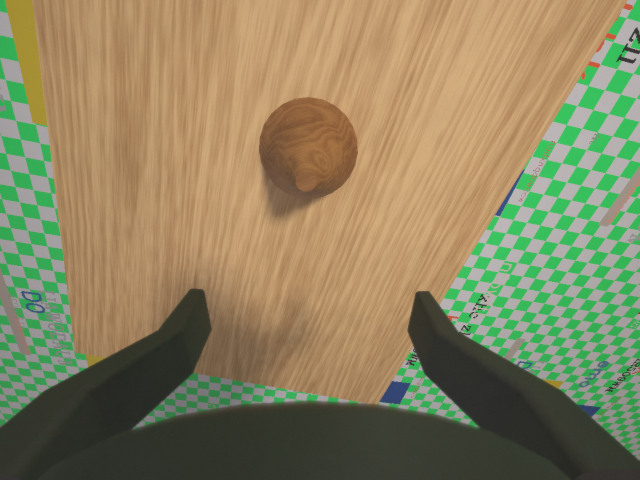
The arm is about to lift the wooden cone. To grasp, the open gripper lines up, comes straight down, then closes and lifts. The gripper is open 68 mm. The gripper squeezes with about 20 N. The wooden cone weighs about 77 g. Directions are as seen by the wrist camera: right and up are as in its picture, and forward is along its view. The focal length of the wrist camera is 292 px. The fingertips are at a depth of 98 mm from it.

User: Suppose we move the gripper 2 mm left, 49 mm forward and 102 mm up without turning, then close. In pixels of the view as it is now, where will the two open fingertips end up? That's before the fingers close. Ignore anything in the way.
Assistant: [241, 82] and [376, 86]

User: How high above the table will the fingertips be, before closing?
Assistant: 59 mm

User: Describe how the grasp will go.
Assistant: The fingers miss it, and close on air.
